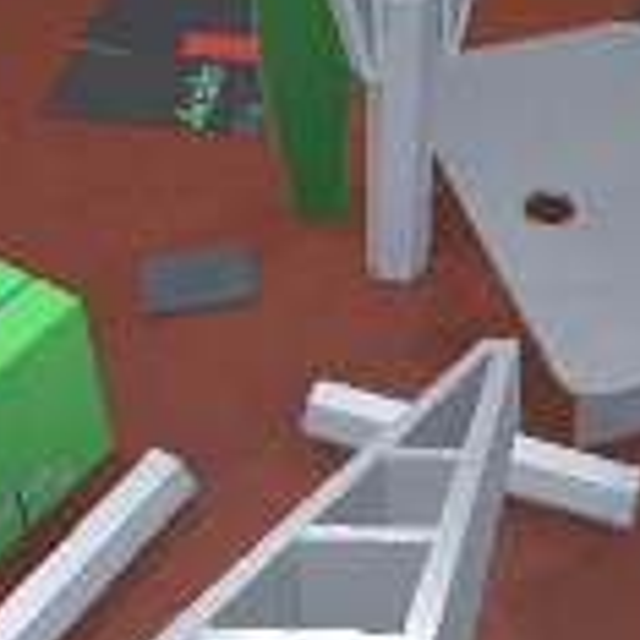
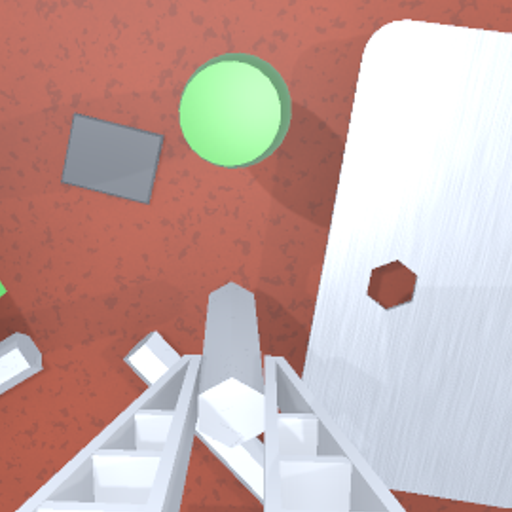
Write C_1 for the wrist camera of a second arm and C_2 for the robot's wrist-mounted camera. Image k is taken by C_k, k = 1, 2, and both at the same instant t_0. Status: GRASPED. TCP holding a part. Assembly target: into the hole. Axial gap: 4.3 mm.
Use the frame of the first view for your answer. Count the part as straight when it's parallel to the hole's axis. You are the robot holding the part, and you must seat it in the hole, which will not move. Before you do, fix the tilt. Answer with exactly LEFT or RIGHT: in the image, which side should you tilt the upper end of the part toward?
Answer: LEFT
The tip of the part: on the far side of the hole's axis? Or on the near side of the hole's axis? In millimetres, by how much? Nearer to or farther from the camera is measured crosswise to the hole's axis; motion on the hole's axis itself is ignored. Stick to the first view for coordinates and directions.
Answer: 23.2 mm to the near side
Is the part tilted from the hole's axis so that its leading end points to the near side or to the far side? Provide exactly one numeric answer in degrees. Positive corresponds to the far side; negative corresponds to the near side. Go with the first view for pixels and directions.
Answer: -1
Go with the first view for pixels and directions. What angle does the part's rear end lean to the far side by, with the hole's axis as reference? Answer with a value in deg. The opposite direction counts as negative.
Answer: +1
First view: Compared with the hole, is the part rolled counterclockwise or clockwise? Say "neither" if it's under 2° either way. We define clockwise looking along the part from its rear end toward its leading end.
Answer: counterclockwise
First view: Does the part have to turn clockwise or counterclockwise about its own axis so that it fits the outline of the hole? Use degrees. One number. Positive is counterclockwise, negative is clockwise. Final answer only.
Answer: -8
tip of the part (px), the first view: [396, 261]
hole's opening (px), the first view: [548, 206]
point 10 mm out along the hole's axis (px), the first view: [551, 171]
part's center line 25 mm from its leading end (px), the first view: [399, 165]
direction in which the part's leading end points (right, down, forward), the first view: [-0.07, 0.73, 0.68]
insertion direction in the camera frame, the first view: [-0.03, 0.72, 0.69]
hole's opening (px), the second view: [392, 285]
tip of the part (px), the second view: [231, 306]
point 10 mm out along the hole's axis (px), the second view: [399, 295]
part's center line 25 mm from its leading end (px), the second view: [231, 337]
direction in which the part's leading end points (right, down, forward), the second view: [0.05, -0.29, 0.96]
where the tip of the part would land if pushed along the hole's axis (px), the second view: [232, 301]
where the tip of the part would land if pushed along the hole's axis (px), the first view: [396, 276]
